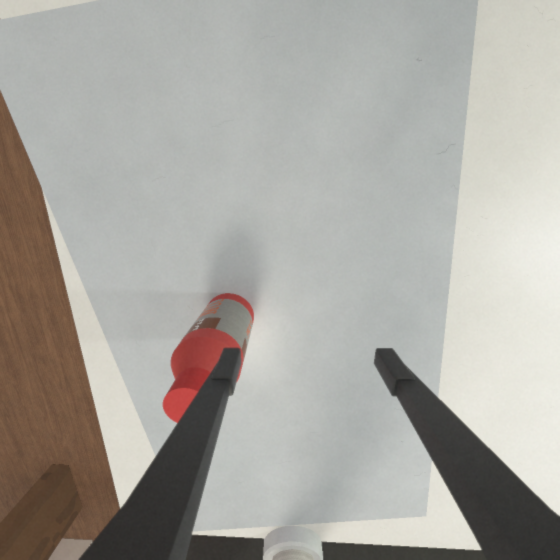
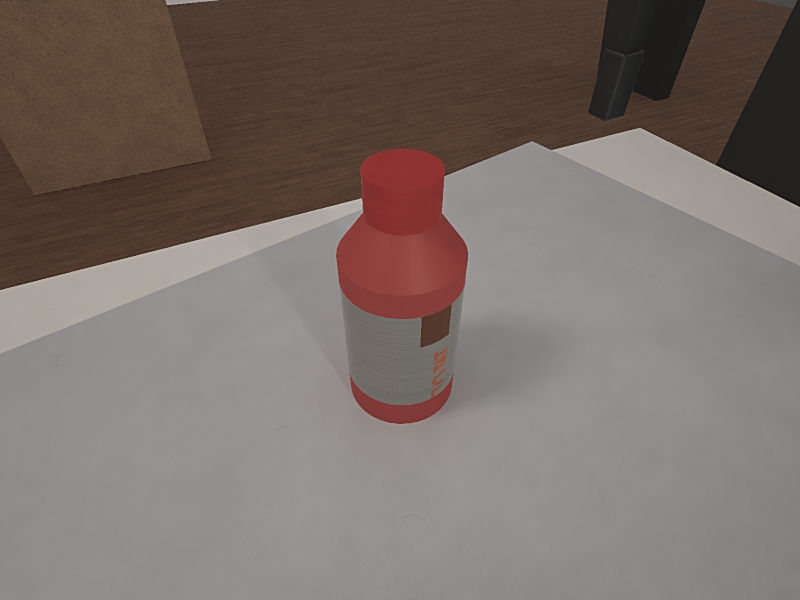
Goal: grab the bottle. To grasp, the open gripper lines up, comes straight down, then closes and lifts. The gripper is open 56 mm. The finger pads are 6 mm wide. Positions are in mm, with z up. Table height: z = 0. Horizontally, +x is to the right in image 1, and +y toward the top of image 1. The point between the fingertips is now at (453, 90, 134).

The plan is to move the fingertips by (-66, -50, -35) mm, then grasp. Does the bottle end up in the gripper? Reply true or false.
true

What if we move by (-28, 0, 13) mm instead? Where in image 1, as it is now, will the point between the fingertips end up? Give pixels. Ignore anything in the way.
(236, 376)

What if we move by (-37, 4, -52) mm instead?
(241, 298)

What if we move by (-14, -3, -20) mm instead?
(276, 335)

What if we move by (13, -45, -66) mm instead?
(314, 351)
